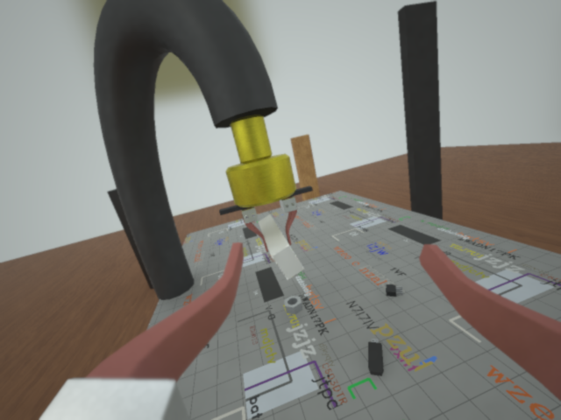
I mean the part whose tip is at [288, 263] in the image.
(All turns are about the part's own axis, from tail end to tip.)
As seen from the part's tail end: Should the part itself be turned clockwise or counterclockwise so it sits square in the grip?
Counterclockwise
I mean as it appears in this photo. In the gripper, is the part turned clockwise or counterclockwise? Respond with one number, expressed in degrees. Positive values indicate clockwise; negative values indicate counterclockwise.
-18
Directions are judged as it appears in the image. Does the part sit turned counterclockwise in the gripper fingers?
Yes
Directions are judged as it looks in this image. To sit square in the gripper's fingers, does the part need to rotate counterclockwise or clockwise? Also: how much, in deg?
18° clockwise
